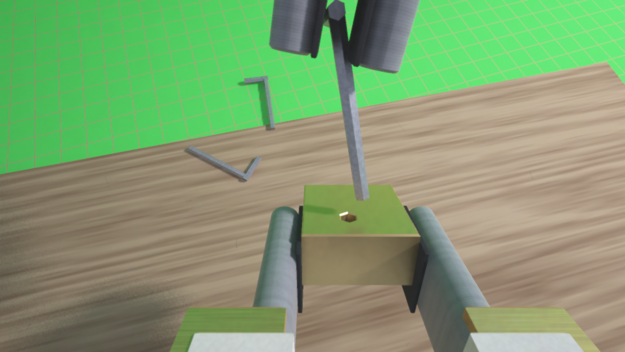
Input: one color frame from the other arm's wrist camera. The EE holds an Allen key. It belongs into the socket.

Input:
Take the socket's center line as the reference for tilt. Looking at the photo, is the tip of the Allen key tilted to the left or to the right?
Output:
To the right.
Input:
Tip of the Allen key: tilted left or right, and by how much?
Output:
Right by 10.9°
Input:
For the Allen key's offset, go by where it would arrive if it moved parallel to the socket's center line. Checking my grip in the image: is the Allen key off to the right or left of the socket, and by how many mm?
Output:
Right, 3.3 mm
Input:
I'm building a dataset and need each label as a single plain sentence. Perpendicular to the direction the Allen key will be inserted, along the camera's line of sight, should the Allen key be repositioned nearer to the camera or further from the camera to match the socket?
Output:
It should be repositioned nearer to the camera.
